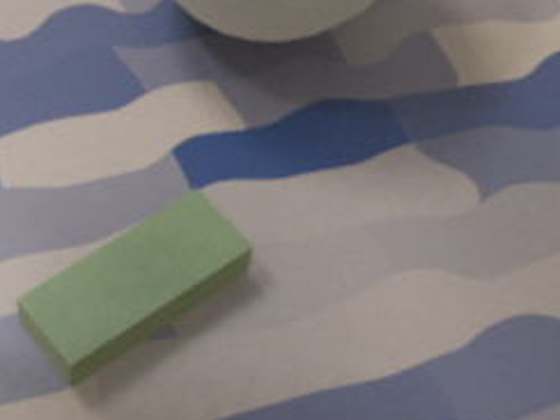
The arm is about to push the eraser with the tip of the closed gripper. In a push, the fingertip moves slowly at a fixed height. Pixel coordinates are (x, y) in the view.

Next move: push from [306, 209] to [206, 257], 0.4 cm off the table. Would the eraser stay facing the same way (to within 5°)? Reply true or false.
true
